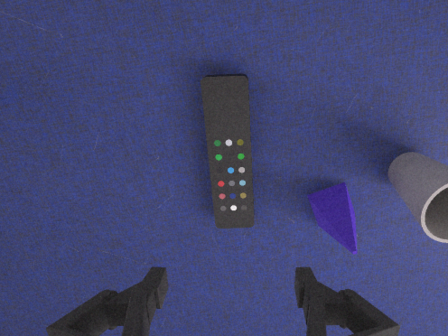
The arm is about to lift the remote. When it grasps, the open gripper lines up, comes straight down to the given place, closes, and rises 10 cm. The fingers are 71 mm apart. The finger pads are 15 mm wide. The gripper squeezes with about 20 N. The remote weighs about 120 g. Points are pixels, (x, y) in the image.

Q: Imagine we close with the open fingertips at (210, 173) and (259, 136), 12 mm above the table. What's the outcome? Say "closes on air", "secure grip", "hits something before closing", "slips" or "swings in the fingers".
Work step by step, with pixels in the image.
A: Way in: a finger hits the remote at (211, 181).
Answer: hits something before closing
